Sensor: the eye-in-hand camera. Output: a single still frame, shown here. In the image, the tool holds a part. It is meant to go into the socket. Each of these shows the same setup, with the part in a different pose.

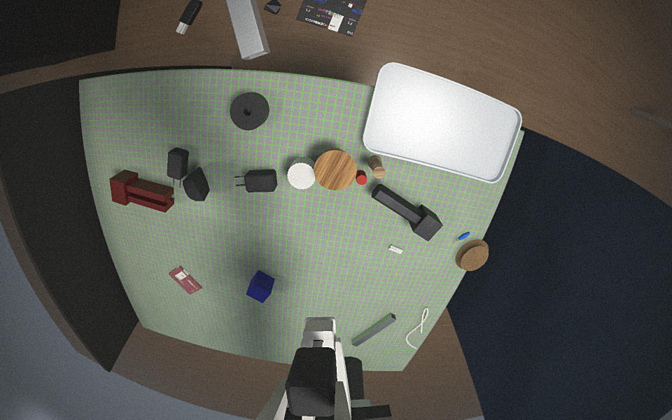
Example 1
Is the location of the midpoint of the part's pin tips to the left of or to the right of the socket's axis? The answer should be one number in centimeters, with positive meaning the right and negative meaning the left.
0.0
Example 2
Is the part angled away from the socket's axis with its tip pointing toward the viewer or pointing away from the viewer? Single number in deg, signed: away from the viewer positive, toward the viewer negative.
0.0
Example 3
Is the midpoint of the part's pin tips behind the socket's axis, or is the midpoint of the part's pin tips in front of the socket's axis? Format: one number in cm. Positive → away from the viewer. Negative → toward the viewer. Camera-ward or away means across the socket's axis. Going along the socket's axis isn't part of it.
0.0
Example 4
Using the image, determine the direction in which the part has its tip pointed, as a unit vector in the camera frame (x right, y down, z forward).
[0.02, 0.00, 1.00]

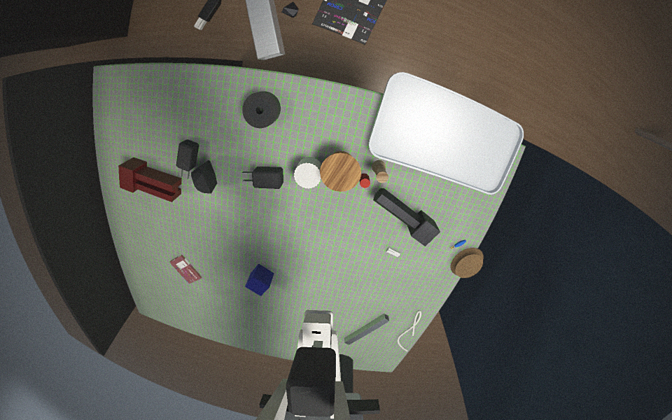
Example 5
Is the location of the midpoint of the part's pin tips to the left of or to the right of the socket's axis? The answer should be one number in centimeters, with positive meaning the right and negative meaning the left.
0.3
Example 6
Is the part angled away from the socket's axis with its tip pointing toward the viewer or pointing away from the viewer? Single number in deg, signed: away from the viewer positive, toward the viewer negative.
0.0
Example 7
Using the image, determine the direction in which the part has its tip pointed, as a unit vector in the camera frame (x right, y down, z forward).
[0.02, 0.00, 1.00]

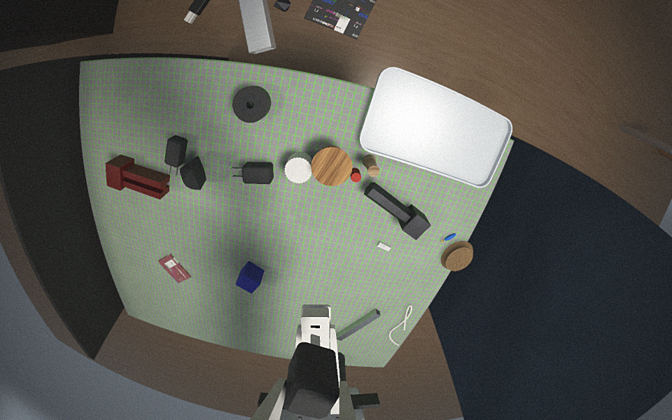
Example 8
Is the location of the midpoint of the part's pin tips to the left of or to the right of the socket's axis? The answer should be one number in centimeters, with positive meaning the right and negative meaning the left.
-0.2
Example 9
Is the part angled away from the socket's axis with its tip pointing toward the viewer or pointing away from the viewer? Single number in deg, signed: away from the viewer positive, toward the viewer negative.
-6.7
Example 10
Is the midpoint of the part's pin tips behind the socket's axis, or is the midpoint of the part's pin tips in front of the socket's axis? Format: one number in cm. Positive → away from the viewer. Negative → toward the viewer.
0.0
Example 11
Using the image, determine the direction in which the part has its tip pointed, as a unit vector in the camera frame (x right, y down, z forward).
[-0.06, -0.13, 0.99]

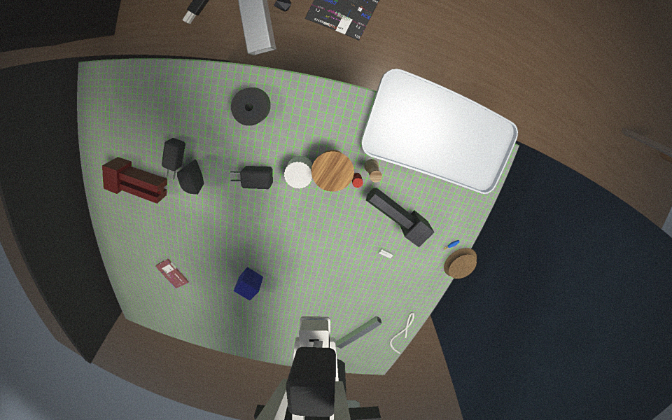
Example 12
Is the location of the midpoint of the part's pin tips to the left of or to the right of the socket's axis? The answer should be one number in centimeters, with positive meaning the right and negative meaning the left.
0.3
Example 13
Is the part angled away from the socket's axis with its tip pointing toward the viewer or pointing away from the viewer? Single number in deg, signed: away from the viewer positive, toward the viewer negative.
-0.6
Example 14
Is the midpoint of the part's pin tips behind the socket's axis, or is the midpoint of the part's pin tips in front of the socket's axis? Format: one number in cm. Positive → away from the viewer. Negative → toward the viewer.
0.0
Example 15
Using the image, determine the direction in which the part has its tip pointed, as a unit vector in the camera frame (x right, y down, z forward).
[0.02, 0.00, 1.00]

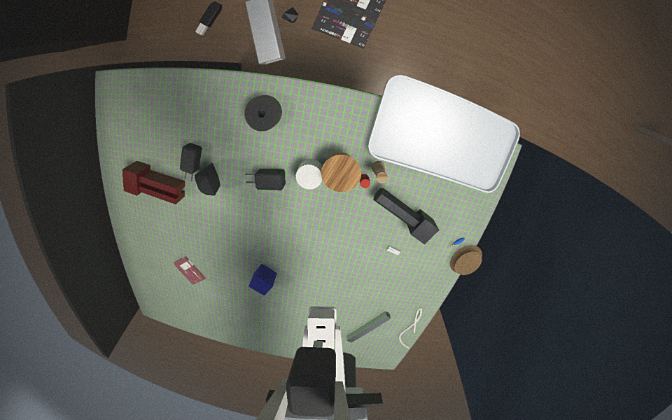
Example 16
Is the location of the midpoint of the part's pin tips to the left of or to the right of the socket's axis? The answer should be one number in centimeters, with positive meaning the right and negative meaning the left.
0.0
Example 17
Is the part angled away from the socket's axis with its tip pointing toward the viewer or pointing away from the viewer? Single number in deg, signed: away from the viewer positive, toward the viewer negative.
0.0
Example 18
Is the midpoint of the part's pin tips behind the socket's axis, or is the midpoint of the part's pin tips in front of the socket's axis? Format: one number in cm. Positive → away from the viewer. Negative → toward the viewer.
0.0
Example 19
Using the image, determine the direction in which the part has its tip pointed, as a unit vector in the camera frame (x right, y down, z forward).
[0.02, 0.00, 1.00]

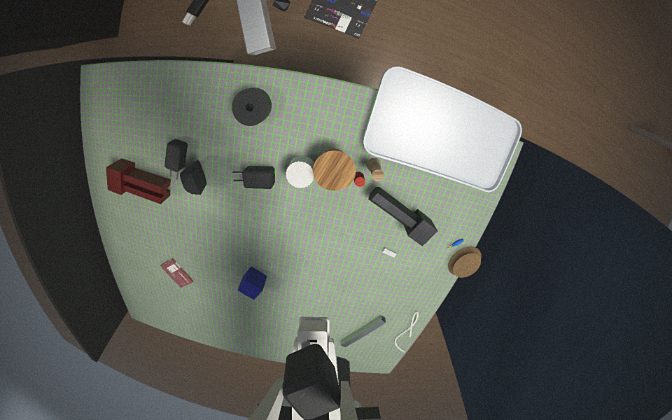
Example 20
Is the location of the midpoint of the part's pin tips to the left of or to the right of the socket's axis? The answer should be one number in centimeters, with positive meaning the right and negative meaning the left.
-0.2
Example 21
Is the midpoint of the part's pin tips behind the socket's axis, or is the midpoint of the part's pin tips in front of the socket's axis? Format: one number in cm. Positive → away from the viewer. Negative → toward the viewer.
0.0
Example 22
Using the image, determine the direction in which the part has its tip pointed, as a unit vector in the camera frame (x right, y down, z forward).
[-0.11, 0.00, 0.99]
